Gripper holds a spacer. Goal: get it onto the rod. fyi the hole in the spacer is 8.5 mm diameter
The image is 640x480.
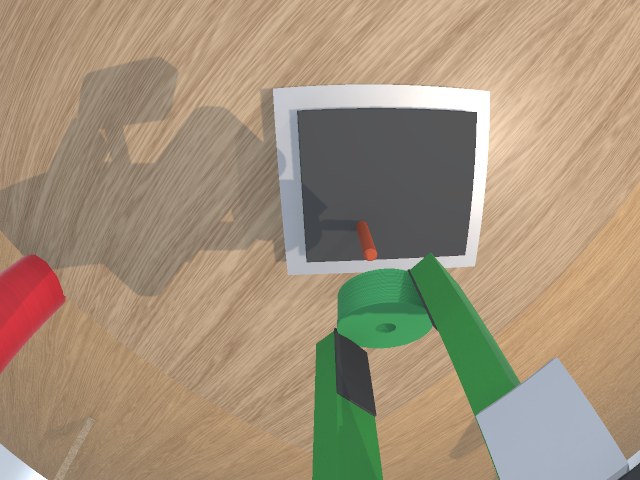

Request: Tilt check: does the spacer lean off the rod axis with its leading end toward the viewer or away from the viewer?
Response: toward
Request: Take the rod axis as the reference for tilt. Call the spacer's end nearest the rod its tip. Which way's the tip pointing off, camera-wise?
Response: Toward the camera.
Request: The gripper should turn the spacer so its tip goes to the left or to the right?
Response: So the tip goes to the left.
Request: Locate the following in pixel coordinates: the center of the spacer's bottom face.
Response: [383, 296]
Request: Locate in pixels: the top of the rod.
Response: [370, 255]
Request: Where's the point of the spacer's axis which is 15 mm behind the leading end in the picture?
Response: [385, 326]
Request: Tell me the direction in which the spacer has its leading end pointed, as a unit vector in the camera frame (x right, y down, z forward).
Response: [0.04, -0.73, 0.68]
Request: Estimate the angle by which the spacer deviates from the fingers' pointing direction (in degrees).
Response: 24.0 degrees
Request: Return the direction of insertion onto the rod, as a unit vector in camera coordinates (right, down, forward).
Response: [0.01, -0.39, 0.92]
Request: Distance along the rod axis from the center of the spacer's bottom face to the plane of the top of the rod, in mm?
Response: 40 mm
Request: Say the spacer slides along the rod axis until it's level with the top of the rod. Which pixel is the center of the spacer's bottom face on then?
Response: [371, 256]
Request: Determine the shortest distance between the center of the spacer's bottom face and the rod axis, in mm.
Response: 1 mm
